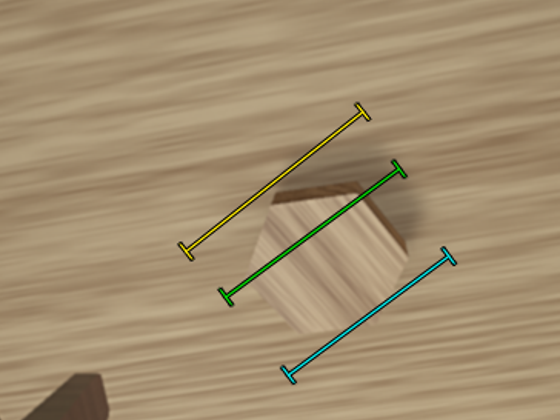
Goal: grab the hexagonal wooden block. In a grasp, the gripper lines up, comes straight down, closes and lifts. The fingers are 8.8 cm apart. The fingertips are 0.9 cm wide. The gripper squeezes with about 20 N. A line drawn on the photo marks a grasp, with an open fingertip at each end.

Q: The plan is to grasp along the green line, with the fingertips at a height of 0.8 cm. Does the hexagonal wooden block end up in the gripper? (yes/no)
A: yes
